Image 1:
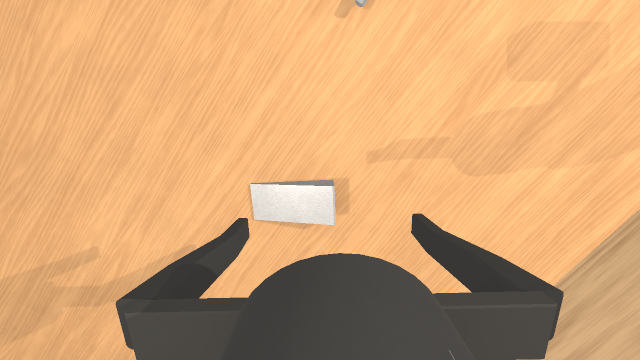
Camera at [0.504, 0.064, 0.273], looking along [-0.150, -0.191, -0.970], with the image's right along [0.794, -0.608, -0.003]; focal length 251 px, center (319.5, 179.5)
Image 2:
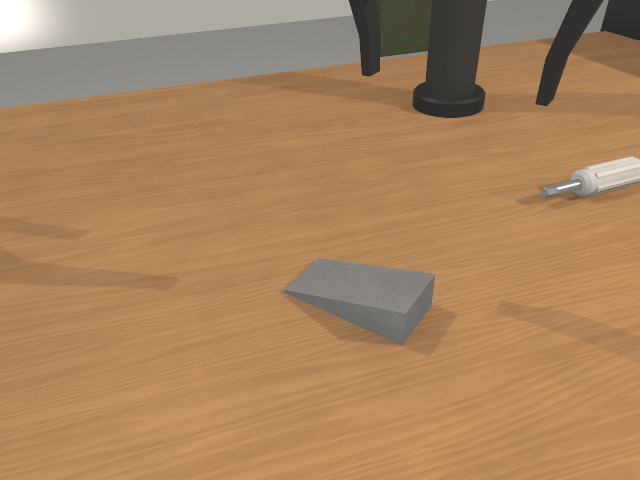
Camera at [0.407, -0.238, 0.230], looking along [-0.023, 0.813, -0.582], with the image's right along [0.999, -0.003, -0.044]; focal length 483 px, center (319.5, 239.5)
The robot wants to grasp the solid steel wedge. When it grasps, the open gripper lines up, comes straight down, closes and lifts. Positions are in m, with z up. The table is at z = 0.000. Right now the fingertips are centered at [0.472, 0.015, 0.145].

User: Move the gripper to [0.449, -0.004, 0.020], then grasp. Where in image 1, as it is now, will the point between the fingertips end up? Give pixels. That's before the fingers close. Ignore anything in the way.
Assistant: [318, 201]

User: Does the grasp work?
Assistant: No.

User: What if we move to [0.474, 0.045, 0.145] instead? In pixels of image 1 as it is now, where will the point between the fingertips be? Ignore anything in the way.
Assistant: [297, 182]

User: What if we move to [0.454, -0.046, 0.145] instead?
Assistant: [365, 316]

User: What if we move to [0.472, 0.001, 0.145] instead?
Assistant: [344, 244]

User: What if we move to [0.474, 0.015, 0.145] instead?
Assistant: [331, 224]
